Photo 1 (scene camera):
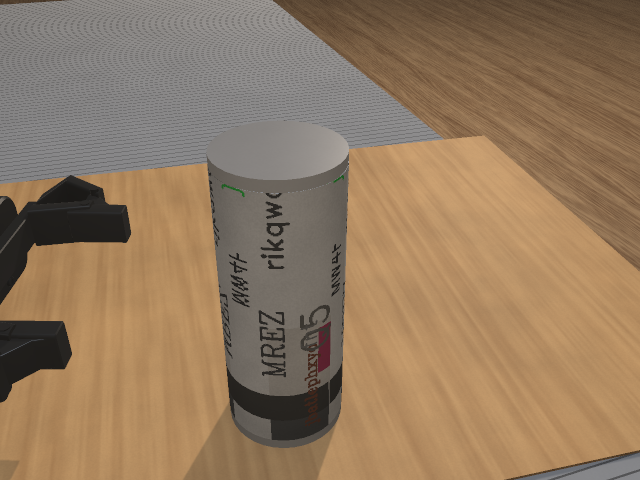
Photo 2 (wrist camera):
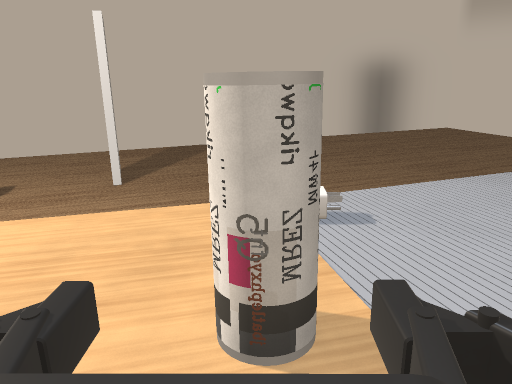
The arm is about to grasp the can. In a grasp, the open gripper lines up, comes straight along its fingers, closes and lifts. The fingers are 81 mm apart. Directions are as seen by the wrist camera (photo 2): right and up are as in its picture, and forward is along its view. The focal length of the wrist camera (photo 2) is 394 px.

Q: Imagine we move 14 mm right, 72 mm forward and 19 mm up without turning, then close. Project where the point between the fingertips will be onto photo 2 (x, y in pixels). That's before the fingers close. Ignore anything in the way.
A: [270, 222]

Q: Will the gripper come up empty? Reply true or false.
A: false

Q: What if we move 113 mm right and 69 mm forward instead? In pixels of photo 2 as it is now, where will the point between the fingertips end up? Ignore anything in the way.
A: [481, 263]

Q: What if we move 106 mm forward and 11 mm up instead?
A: [243, 233]

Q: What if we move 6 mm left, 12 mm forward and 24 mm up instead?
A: [217, 221]

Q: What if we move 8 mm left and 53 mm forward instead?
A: [222, 270]
